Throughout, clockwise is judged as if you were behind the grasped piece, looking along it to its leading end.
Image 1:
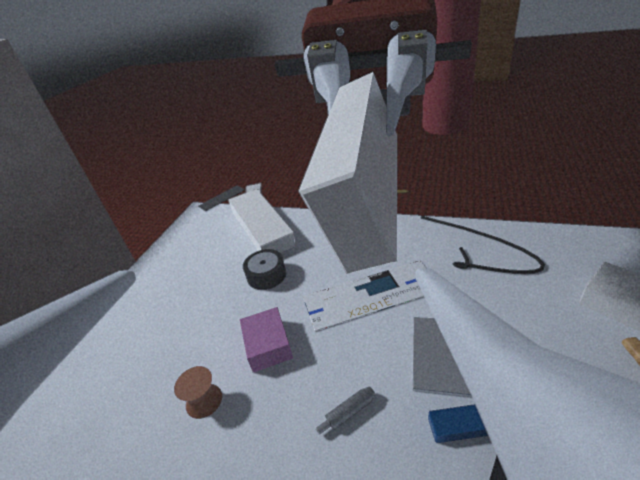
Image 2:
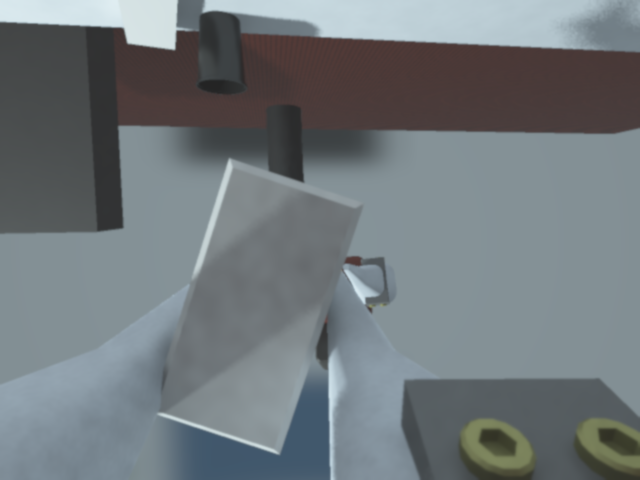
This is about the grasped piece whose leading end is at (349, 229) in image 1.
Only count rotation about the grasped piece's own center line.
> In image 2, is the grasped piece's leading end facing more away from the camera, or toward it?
away
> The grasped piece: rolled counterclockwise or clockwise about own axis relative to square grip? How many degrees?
clockwise, 18.9 deg
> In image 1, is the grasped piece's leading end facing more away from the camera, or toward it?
toward
